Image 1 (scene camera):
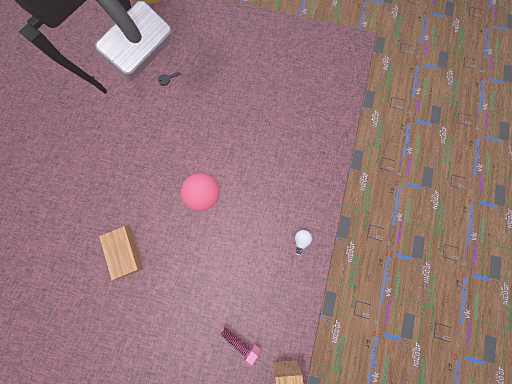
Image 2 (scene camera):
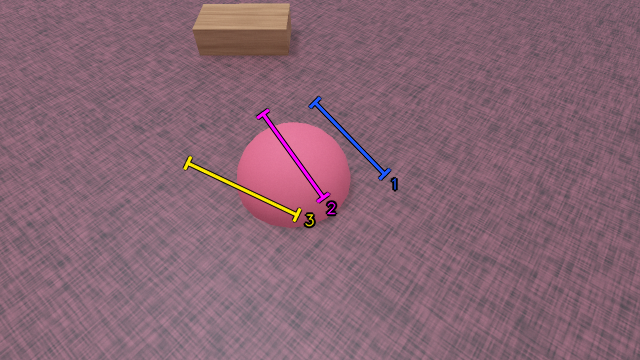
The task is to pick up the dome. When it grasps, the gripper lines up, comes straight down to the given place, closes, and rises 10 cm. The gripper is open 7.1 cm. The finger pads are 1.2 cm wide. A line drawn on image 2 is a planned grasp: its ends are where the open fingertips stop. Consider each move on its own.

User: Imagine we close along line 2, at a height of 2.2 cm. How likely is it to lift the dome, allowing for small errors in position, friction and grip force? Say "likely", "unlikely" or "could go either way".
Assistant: unlikely

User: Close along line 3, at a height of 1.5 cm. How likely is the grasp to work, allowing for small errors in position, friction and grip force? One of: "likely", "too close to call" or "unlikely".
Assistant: unlikely
